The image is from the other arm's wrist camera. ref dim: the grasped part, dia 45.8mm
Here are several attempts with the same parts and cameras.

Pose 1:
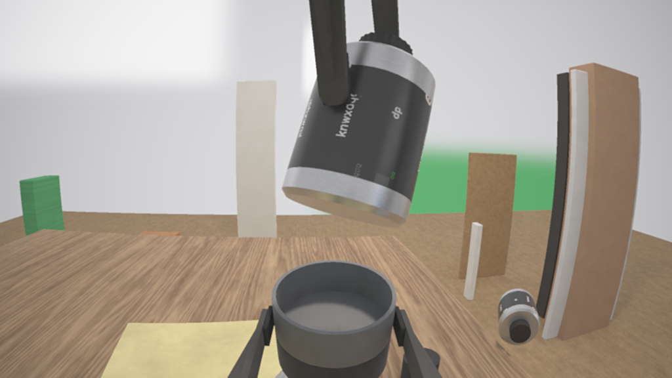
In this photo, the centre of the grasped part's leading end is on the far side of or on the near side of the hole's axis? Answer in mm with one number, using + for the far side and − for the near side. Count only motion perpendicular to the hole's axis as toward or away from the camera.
-1.2
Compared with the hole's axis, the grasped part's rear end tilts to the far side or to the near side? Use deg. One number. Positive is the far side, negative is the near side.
+29
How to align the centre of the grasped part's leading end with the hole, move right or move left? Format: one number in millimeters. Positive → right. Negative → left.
-2.2
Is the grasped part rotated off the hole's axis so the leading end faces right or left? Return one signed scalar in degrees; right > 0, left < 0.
-14
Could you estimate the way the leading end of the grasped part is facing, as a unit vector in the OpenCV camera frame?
[-0.26, 0.95, -0.16]

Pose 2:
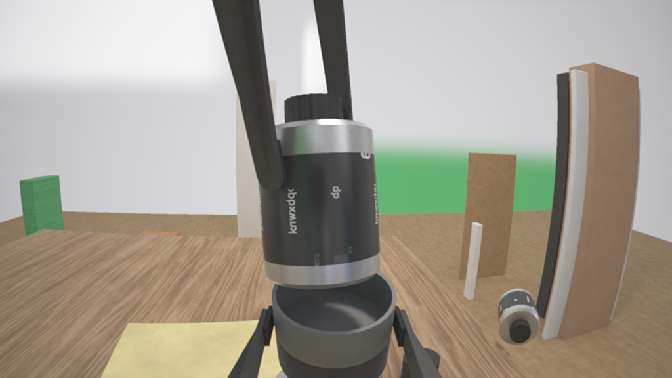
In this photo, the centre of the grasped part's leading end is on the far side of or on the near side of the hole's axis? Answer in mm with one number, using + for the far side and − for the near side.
+2.2
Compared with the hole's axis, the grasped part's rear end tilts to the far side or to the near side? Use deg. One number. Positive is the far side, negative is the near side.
+19
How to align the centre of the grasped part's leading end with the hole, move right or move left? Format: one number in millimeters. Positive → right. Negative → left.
+4.5
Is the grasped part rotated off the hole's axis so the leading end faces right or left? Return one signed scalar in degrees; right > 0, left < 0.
+4
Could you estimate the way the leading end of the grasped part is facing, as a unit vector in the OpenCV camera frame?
[0.06, 1.00, 0.01]

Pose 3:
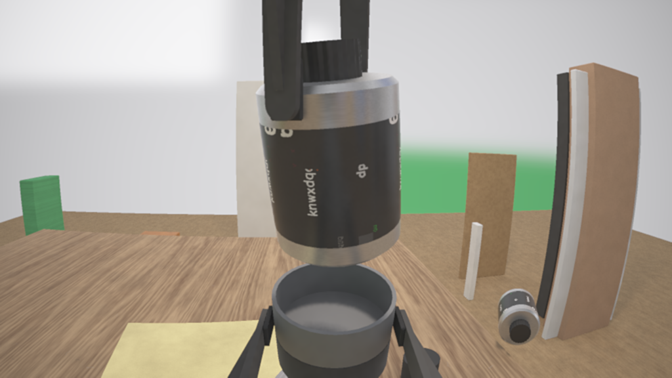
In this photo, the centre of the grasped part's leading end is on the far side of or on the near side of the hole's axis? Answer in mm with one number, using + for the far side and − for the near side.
+2.2
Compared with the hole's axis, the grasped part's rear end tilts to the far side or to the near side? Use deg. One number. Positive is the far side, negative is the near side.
-3
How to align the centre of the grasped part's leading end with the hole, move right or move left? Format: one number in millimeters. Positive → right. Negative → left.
-1.3
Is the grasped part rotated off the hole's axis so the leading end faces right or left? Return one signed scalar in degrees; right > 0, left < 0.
+5
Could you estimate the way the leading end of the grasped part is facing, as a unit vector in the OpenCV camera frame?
[0.07, 0.92, 0.39]

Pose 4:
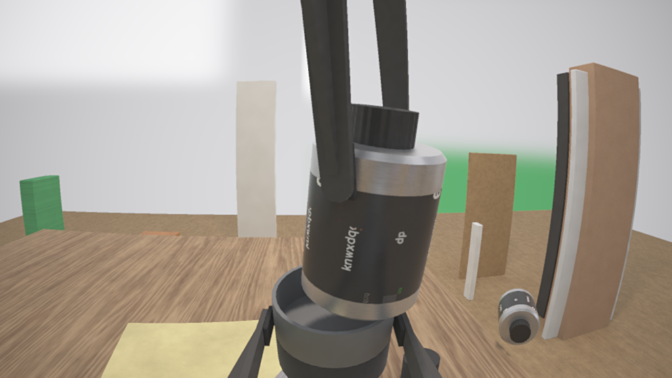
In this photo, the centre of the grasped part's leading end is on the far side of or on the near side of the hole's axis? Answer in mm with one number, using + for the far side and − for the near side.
-2.1
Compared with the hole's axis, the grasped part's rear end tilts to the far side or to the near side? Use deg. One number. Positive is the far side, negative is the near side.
+4
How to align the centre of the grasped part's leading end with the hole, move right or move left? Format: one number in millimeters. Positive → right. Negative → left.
-10.0
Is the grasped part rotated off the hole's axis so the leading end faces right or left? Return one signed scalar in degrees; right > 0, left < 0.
-5
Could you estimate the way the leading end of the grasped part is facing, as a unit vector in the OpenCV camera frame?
[-0.10, 0.95, 0.28]
